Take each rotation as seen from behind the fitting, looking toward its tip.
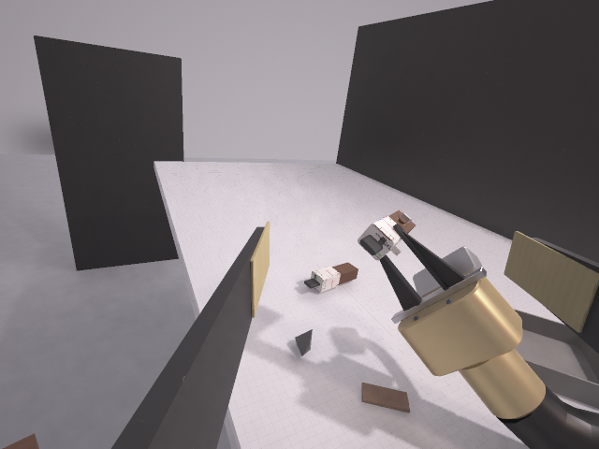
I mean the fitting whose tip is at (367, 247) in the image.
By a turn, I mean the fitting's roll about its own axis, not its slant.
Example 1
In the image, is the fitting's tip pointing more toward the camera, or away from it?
toward
